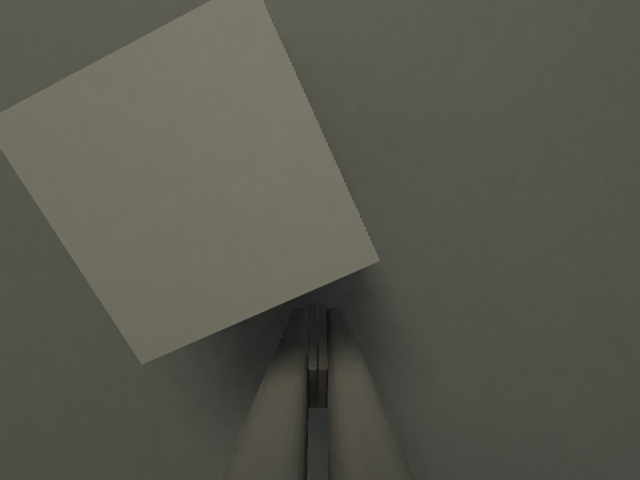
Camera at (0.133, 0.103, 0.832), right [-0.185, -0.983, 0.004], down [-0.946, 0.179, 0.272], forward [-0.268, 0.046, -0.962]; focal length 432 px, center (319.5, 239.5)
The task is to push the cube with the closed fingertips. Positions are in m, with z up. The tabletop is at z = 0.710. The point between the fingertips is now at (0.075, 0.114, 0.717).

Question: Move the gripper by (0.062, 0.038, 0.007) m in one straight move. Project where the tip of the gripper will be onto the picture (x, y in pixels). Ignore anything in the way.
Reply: (115, 136)

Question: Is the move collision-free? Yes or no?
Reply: No

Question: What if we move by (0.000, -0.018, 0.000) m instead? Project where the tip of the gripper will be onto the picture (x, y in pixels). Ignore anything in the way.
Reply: (377, 316)
